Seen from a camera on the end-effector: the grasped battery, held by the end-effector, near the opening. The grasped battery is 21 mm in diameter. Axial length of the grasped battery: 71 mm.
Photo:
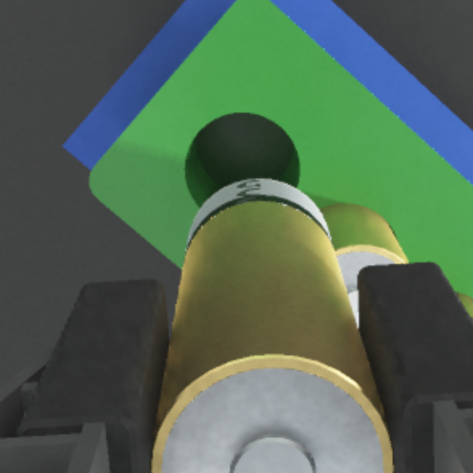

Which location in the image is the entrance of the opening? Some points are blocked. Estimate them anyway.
(242, 170)

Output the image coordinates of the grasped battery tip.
(259, 248)

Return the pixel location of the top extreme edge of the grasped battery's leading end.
(258, 178)

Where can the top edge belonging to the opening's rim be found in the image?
(242, 112)

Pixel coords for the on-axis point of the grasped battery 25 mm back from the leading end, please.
(262, 302)

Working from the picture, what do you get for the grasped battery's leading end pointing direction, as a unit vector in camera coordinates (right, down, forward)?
[-0.03, -0.28, 0.96]

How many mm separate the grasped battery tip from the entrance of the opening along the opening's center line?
Unclear from nearly end-on: probably 29 to 50 mm. A side view would settle it.

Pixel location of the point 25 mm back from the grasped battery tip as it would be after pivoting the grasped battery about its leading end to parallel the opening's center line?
(258, 294)

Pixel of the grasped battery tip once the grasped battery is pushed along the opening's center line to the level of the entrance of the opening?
(259, 192)

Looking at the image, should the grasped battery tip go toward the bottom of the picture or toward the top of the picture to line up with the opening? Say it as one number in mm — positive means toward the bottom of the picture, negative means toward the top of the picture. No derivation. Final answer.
-4

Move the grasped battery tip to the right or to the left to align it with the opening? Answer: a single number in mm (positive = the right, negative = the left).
-3

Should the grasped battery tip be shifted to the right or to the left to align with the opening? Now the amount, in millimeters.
left, 3 mm

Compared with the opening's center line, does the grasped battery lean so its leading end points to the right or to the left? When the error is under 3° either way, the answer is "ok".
ok

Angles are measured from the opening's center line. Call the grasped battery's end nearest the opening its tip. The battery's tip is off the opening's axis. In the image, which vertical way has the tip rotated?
Up

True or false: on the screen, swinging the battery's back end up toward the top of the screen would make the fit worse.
False
